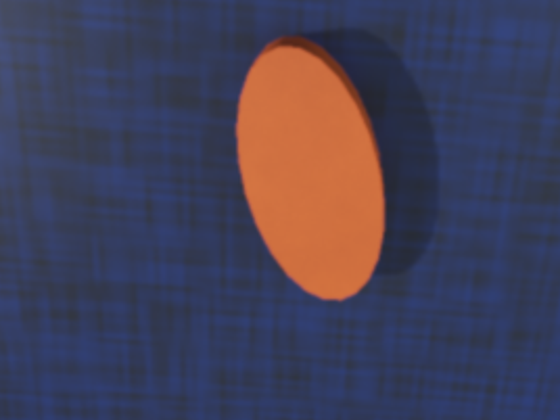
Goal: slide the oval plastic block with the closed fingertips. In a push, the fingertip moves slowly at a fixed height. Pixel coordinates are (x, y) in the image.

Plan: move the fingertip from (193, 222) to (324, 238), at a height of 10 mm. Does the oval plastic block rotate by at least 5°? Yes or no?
Yes
